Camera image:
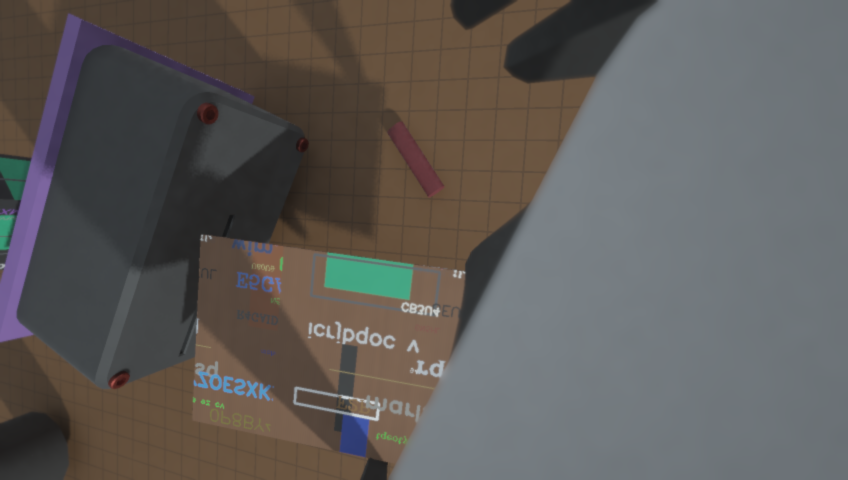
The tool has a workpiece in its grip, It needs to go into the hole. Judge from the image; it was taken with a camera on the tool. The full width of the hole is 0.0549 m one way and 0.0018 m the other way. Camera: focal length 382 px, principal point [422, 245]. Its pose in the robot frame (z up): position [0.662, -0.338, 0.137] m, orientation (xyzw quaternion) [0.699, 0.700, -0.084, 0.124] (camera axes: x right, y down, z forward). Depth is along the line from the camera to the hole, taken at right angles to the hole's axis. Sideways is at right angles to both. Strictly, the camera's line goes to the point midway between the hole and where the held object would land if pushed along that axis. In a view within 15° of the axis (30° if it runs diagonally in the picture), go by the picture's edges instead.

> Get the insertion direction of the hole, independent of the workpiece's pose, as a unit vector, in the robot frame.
[-0.44, -0.90, 0.00]
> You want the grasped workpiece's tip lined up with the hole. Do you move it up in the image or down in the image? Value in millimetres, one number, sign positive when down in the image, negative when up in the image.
-11
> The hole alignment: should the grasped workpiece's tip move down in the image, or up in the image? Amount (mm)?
11 mm up
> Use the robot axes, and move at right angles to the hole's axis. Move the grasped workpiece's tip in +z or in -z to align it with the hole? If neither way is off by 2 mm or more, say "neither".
-z
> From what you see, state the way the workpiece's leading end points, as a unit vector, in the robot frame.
[-0.13, -0.98, 0.15]
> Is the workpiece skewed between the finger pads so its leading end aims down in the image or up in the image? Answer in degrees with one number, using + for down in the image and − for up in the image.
18.6
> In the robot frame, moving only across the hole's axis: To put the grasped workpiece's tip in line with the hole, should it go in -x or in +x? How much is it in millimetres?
1 mm +x
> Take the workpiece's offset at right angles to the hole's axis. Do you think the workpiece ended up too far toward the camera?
Yes
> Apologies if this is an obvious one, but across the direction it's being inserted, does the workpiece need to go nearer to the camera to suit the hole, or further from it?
further
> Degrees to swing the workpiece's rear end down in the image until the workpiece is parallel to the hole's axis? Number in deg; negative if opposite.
20.3
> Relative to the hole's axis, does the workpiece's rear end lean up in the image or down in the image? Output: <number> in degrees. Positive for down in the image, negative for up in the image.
-20.3
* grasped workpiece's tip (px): [197, 329]
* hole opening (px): [206, 287]
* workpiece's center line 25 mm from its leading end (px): [280, 344]
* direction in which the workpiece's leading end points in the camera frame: [-0.98, -0.13, 0.13]
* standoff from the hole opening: 19 mm
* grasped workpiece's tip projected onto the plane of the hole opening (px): [148, 296]
